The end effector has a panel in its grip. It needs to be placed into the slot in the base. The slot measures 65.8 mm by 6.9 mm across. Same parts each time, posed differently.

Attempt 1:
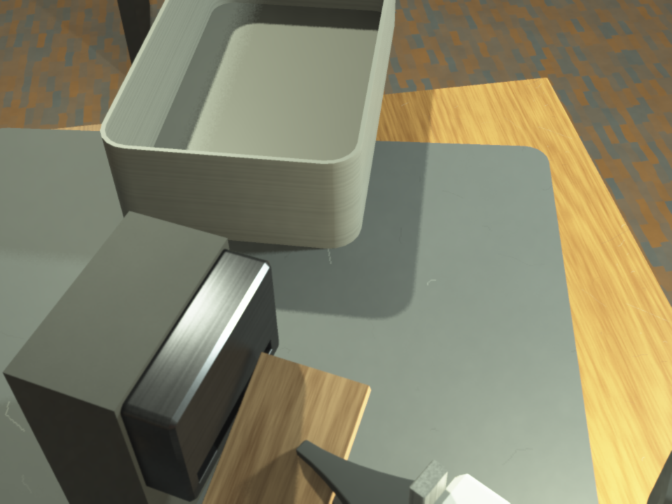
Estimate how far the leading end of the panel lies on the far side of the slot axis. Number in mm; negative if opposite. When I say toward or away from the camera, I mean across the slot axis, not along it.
-2.1
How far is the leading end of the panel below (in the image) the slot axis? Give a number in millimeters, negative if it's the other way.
9.4
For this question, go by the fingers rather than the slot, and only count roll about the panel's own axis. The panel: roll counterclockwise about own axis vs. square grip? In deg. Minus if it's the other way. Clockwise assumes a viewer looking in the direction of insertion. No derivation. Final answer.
21
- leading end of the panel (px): (232, 431)
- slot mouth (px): (237, 407)
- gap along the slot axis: 2.2 mm

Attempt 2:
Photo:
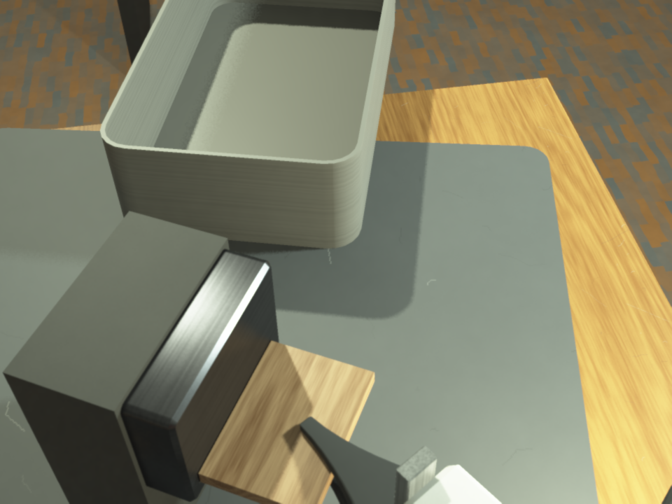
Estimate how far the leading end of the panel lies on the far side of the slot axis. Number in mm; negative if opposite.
0.0
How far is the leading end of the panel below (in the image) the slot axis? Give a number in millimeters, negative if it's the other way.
0.0
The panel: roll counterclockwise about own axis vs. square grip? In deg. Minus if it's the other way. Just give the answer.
0
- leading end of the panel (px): (237, 407)
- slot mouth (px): (237, 407)
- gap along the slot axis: 0.2 mm

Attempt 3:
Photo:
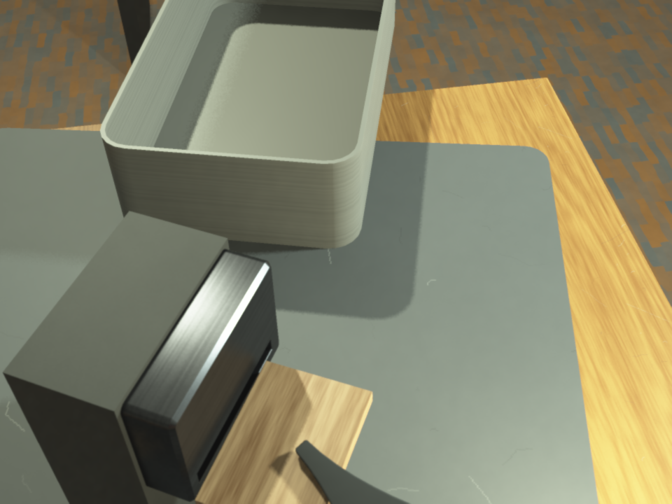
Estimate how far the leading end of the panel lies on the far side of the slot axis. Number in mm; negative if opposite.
-5.2
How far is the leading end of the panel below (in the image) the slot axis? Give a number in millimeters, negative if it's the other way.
8.8
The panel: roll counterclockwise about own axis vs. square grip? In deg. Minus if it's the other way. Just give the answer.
-14
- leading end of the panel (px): (233, 430)
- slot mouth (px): (237, 407)
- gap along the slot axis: 3.3 mm

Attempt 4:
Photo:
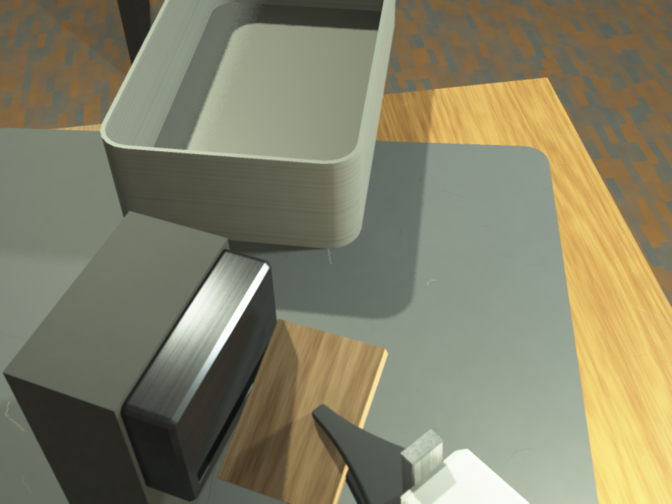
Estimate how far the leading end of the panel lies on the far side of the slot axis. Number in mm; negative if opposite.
-3.4
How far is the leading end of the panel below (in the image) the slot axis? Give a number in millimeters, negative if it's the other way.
-5.2
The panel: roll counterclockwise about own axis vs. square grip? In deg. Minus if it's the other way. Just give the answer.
21
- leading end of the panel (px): (250, 397)
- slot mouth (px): (237, 407)
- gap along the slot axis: 5.1 mm

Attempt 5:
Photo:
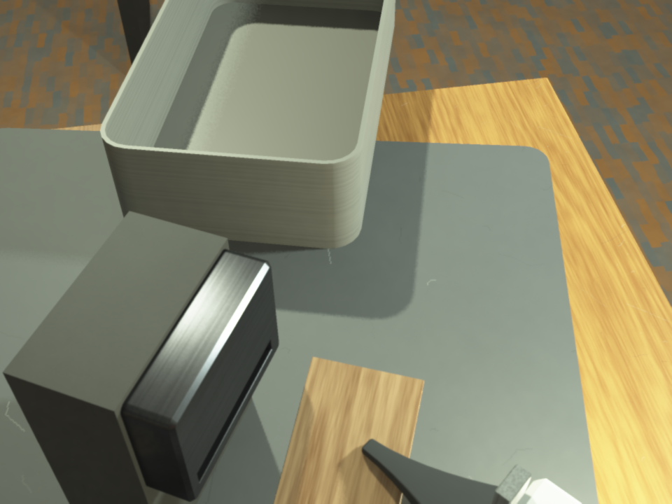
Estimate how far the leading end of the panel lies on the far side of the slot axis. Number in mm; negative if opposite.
1.6
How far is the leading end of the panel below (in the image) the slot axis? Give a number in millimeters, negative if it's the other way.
3.9
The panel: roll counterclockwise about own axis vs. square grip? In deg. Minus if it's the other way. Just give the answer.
14
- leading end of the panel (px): (292, 436)
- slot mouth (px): (237, 407)
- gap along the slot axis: 24.6 mm

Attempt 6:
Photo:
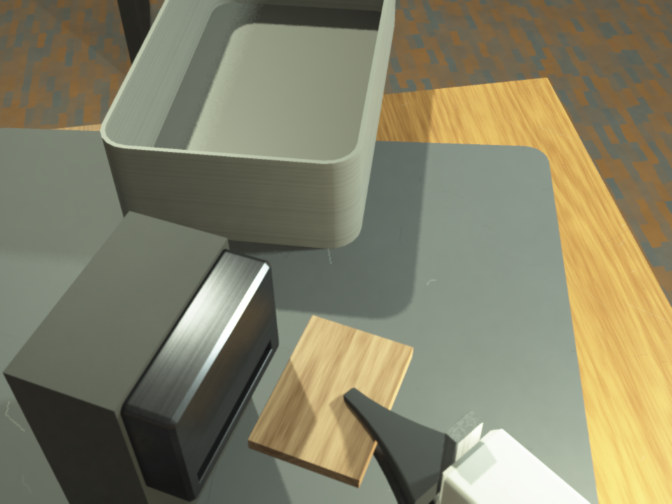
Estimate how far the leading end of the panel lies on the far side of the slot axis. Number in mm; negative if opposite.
12.9
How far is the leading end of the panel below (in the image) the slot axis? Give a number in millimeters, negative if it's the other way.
-16.4
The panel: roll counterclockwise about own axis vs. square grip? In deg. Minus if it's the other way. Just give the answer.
0
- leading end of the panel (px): (281, 377)
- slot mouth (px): (237, 407)
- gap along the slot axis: 10.0 mm

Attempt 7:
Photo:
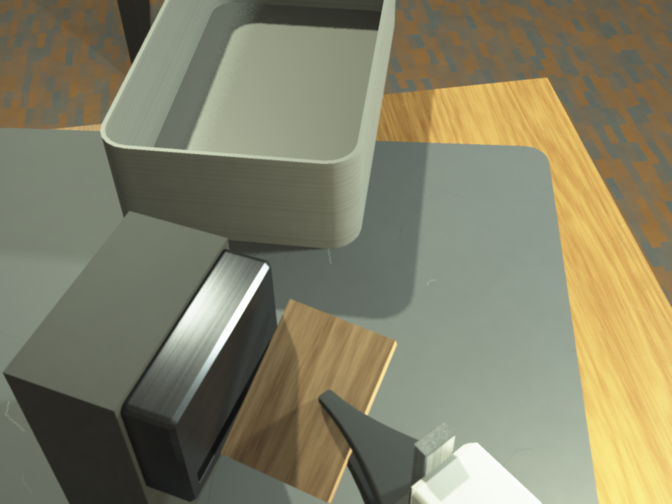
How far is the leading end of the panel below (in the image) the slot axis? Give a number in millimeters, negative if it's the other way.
-14.0
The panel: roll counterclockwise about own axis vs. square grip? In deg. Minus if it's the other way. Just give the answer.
26
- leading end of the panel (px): (257, 375)
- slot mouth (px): (237, 407)
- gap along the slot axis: 4.6 mm

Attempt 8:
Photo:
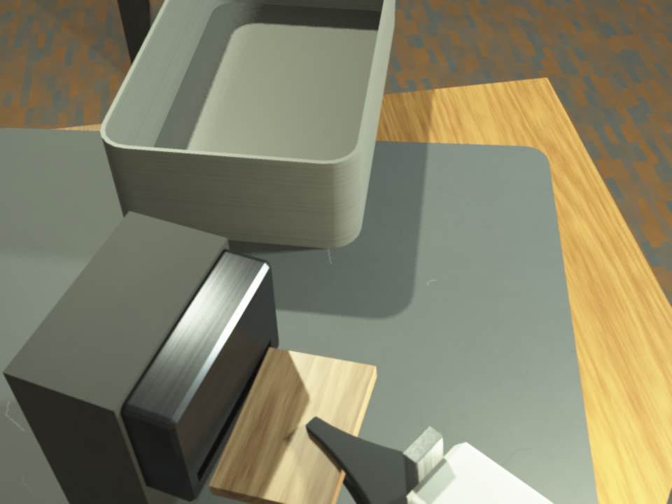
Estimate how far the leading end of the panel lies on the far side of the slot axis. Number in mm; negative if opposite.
-1.7
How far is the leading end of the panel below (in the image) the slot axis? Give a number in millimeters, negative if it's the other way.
2.9
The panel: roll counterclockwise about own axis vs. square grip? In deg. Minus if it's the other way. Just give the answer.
0
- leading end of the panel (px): (241, 416)
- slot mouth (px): (237, 407)
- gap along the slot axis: 3.7 mm
